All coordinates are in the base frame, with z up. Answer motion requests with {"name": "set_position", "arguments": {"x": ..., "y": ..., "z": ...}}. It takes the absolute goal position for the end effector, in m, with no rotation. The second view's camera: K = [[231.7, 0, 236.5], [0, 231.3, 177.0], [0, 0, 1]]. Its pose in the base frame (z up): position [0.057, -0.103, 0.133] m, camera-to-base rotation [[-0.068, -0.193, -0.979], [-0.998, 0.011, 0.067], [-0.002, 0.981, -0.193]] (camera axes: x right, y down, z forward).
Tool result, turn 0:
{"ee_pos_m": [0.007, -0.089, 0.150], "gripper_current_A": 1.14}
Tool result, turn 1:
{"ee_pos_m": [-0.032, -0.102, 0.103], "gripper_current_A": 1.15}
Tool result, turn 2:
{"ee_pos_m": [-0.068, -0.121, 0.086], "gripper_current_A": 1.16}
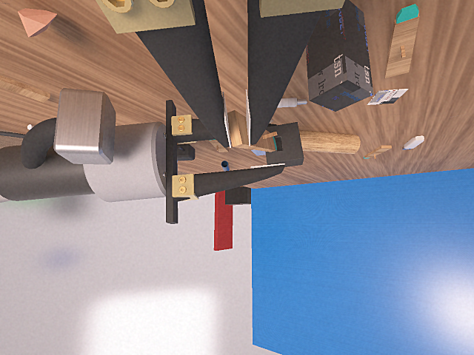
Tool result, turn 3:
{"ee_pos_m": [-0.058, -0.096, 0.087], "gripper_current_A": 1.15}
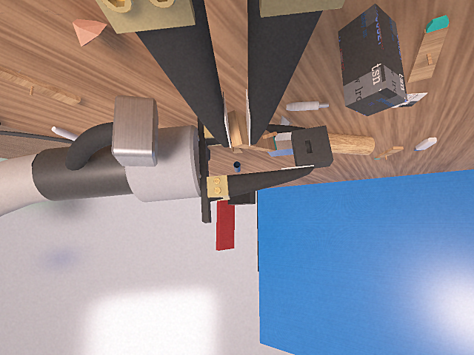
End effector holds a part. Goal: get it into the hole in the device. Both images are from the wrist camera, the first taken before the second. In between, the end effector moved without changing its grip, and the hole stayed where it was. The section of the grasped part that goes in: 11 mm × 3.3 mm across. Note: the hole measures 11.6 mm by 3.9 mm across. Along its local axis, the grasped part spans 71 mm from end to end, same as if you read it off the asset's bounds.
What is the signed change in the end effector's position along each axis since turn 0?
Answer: [-0.065, -0.007, -0.063]
